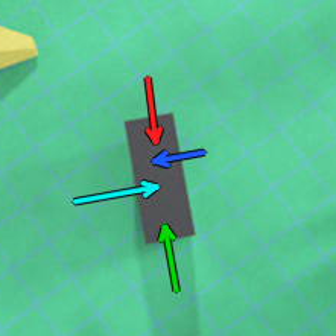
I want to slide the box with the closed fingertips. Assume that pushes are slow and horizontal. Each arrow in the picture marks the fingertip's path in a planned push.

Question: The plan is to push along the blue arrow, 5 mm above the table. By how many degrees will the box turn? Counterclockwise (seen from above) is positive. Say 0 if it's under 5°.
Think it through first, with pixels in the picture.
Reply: The push goes from [203, 152] to [154, 161].
In the picture, it goes mostly left.
The center of mass is at [160, 183]. Projected to the push's height, it's at [161, 187].
The push's line passes above the center of mass.
Pushing left, above the center of mass, turns it counterclockwise.
Answer: 32
